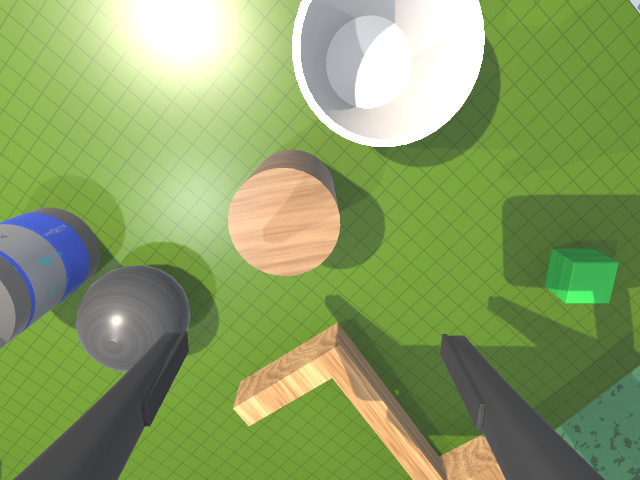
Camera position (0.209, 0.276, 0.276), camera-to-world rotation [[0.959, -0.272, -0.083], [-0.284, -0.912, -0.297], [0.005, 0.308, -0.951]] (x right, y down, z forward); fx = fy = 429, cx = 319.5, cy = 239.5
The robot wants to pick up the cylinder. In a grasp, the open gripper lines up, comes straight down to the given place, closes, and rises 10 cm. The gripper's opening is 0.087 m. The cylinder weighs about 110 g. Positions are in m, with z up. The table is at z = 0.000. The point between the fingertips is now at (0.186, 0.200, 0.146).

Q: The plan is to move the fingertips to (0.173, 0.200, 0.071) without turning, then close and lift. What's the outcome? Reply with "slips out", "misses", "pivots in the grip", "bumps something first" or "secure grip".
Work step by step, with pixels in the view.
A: Open fingertips: (208, 270) and (377, 272)
Their height above the table: 0.071 m
Way in: clear.
The fingers overlap it by 0.006 m from their tips.
They meet a corner or a slope.
That's too steep for friction to hold.
Answer: slips out

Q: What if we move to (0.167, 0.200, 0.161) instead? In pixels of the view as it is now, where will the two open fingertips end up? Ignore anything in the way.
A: (117, 382) and (395, 385)

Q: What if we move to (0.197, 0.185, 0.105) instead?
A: (252, 314) and (448, 316)
